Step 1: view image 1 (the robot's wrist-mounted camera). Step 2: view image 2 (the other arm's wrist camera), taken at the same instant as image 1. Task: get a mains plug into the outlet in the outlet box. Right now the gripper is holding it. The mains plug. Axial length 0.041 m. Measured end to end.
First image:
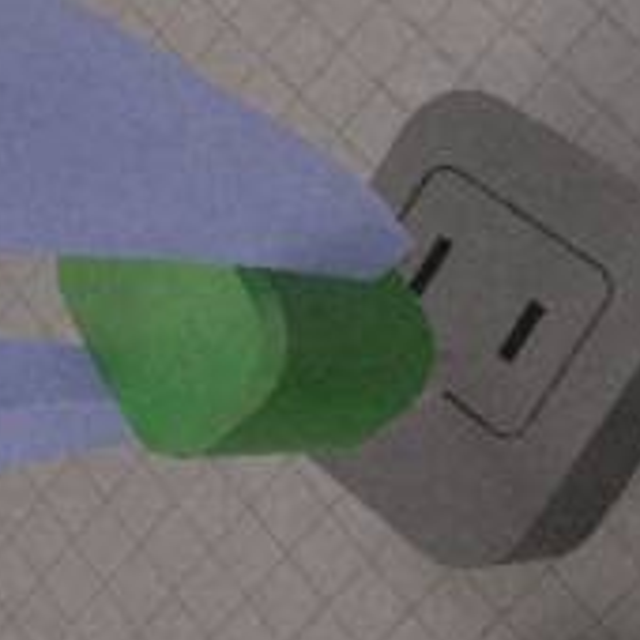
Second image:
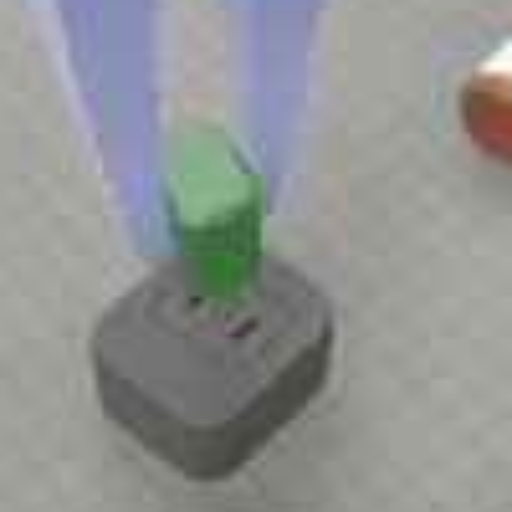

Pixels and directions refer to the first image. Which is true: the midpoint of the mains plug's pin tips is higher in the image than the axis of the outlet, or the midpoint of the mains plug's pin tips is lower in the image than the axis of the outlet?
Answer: lower
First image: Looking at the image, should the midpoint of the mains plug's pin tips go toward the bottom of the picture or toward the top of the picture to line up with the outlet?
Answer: up
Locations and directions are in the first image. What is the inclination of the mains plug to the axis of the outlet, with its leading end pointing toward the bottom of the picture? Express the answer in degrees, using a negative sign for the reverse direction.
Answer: -3.2
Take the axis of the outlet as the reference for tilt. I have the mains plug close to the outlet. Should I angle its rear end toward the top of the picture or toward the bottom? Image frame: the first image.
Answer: Top
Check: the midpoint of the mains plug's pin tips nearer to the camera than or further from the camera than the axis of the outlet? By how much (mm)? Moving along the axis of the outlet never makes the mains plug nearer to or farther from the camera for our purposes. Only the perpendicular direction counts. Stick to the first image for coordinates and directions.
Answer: further, 0.6 mm
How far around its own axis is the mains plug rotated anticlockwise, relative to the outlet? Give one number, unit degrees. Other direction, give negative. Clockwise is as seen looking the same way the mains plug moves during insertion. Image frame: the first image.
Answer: -21.1
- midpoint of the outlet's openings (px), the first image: (475, 298)
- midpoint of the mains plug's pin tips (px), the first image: (419, 324)
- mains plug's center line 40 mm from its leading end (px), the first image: (161, 297)
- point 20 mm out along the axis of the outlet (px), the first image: (384, 272)
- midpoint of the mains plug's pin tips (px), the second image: (211, 298)
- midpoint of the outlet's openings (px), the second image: (221, 313)
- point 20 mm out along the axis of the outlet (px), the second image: (220, 252)
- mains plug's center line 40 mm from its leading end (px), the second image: (199, 172)
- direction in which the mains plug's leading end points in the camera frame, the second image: [0.00, 0.48, 0.88]
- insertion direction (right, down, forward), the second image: [-0.03, 0.52, 0.85]
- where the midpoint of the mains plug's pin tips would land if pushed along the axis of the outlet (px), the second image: (211, 326)
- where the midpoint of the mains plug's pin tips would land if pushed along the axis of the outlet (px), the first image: (460, 333)
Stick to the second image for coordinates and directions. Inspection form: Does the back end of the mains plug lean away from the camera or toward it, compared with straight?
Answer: The back end leans 2.6° toward the camera.
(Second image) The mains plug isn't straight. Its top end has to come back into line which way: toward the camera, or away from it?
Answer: away
